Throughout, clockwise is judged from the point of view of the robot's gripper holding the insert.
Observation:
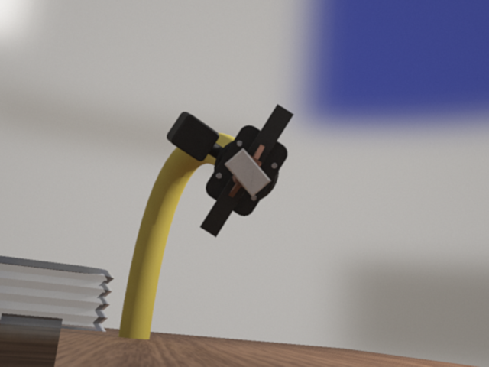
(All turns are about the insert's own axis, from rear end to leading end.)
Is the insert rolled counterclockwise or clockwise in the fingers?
counterclockwise
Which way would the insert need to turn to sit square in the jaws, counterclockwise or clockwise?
clockwise
